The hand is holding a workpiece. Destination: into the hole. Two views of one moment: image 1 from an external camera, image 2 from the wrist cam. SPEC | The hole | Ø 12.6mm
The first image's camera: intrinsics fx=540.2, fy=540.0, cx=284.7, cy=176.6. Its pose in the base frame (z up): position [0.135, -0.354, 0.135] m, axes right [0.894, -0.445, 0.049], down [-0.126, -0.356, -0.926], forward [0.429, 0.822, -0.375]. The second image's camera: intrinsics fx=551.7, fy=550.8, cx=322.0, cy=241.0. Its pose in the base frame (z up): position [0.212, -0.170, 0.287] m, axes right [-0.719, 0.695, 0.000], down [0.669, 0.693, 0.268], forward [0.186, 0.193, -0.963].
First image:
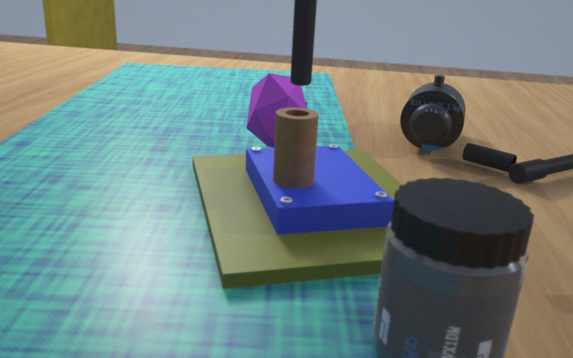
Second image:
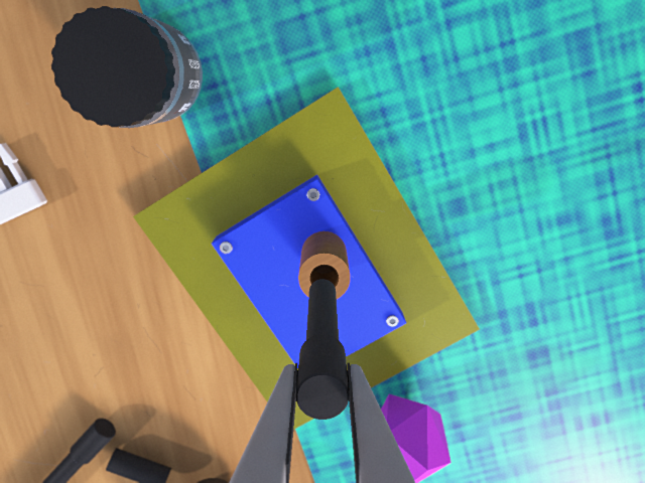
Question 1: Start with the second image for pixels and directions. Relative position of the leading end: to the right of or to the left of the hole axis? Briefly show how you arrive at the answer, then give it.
Leading end at (322, 290), hole at (324, 278)
Gap along the axis ≈ 15.5 mm
Pushed straight in, it lands at (322, 278)
Its miss has a component of 1.9 px left
Scale that way ≈ 2.3 px/mm
Offset = 1.9 / 2.3 = 0.8 mm
Final answer: Left

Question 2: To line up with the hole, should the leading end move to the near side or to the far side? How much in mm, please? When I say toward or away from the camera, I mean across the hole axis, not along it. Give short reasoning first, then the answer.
The second image: leading end at (322, 290), hole at (324, 278)
The first image: leading end at (300, 83), hole at (297, 113)
Let g be the gap along the axis, d the offset away from the second image's camera, and s the offset to the right in the second image
s ≈ -0.8 mm
In the second image it looks 5.2 mm out along the axis: 0.33 g + 0.94 d = 5.2
In the first image it looks 14.9 mm out along the axis: 0.97 g + 0.25 d + 0.07 s = 14.9
Solving: g = 15.4 mm, d = 0.1 mm
Final answer: Near side, 0.1 mm

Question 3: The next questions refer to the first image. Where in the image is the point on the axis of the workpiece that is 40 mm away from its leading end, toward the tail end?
(305, 2)

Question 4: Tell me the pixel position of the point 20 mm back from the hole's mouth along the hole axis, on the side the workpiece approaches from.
(299, 75)

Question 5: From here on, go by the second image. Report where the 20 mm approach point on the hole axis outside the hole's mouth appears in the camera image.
(324, 294)

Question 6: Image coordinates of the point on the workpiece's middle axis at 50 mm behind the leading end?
(322, 346)

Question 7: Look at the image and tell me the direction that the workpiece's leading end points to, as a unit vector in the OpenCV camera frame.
[0.00, -0.27, 0.96]

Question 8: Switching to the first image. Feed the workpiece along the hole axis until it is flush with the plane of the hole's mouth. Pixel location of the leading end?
(298, 113)

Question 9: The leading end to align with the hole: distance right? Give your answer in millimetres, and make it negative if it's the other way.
-0.8

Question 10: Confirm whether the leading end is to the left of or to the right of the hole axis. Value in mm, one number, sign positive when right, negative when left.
0.8
